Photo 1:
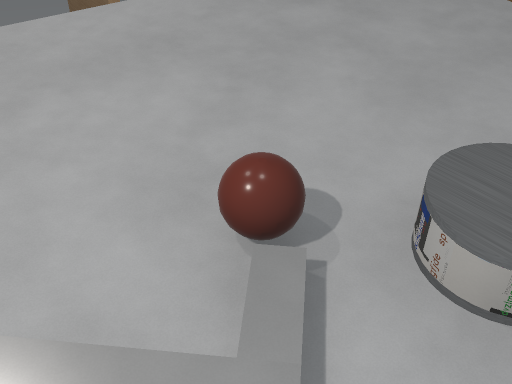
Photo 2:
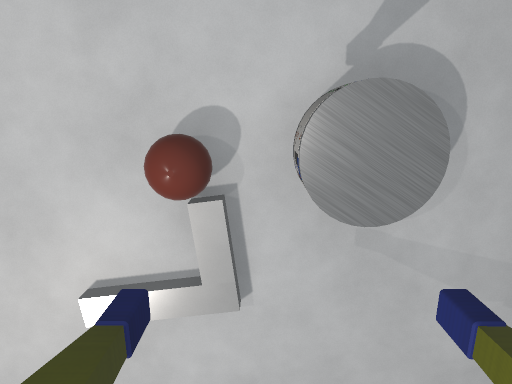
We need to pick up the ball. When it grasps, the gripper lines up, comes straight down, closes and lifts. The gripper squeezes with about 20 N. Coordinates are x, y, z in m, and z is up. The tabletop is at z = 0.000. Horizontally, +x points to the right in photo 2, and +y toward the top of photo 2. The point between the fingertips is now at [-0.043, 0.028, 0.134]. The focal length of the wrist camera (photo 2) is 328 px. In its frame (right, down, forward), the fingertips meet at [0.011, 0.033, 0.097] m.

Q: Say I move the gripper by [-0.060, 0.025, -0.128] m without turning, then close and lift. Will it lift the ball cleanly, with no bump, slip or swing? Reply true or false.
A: true

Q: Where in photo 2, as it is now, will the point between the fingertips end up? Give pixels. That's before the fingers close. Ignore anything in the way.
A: [182, 158]

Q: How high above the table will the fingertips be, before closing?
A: 0.006 m

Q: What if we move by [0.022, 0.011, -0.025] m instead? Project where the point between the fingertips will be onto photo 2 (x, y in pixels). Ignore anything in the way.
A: [346, 237]

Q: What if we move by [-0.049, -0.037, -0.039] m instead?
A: [170, 326]
